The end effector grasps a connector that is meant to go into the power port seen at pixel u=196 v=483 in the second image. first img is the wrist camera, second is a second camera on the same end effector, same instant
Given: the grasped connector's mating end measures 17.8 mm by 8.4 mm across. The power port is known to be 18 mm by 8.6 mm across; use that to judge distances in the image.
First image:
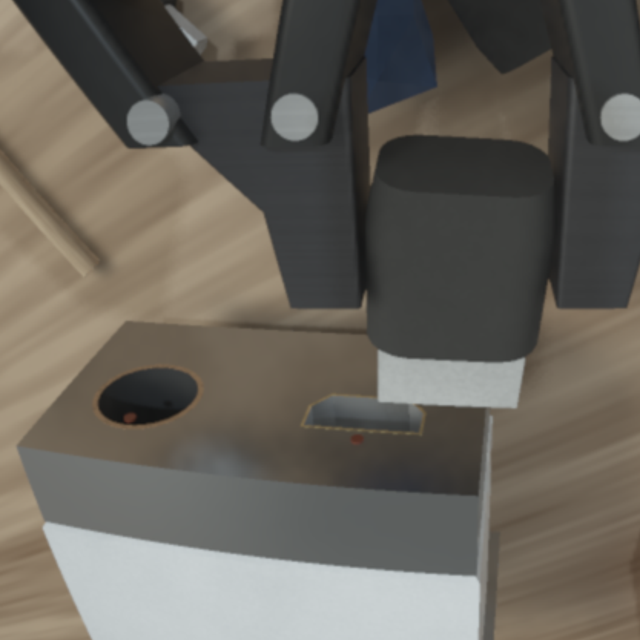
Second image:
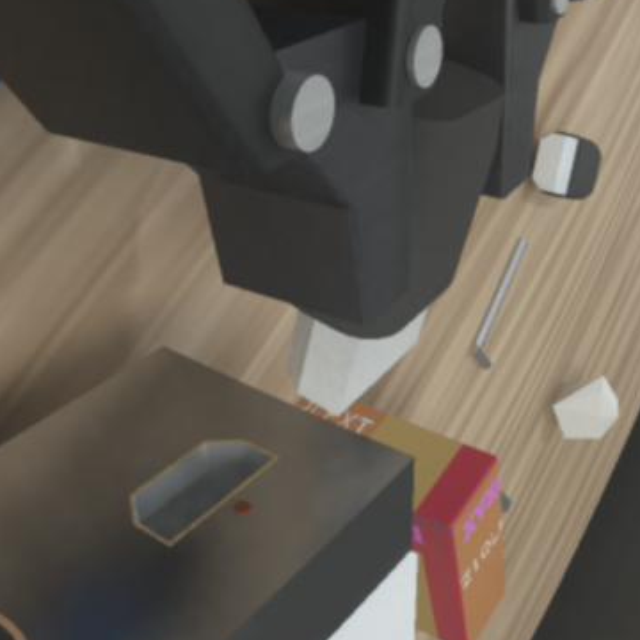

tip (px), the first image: [448, 383]
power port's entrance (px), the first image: [365, 413]
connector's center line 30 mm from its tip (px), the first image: [463, 191]
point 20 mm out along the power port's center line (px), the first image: [357, 300]
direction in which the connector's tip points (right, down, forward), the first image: [-0.06, 0.80, 0.60]
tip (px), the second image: [347, 361]
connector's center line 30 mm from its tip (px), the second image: [415, 115]
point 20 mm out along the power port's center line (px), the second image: [176, 340]
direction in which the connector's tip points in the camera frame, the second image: [-0.24, 0.87, 0.44]
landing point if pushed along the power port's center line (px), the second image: [349, 458]
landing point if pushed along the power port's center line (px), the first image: [448, 465]
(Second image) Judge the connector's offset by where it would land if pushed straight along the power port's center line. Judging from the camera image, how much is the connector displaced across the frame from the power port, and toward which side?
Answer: 18 mm toward the right
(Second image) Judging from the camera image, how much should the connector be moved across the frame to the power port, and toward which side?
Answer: 18 mm toward the left
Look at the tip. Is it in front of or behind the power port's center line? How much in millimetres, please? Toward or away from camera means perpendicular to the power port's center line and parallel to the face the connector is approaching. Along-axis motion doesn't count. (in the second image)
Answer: behind, 2 mm
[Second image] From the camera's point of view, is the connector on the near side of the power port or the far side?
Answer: The far side.
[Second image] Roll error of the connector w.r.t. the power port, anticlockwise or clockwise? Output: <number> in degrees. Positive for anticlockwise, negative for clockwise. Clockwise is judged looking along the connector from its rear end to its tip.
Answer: +5
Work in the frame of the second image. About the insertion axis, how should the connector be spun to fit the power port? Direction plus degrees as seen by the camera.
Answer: CW 5°
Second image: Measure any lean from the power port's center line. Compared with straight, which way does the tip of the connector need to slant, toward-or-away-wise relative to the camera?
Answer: Toward the camera
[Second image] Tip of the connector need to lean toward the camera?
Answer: Yes
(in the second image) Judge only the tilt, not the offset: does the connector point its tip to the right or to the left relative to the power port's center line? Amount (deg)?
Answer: left, 13°
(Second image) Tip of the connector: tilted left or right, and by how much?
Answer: Left by 13°
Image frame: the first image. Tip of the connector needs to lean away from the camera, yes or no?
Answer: No
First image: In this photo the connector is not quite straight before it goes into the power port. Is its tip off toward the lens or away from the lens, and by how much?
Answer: Away from the lens, 14°
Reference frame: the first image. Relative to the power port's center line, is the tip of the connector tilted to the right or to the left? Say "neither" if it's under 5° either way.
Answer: neither
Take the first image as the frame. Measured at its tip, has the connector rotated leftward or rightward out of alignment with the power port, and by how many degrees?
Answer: Leftward, 2°
